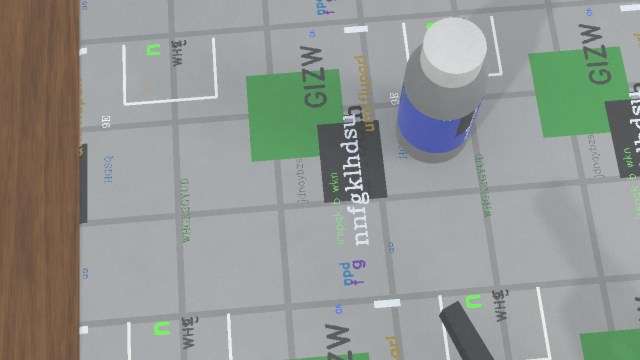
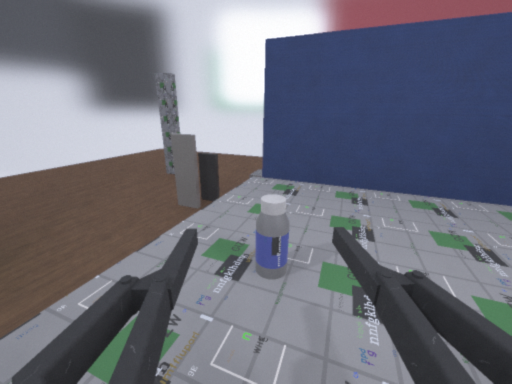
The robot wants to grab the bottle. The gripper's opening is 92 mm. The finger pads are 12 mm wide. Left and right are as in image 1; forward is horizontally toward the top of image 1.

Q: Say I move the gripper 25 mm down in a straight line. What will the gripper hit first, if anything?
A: Nothing
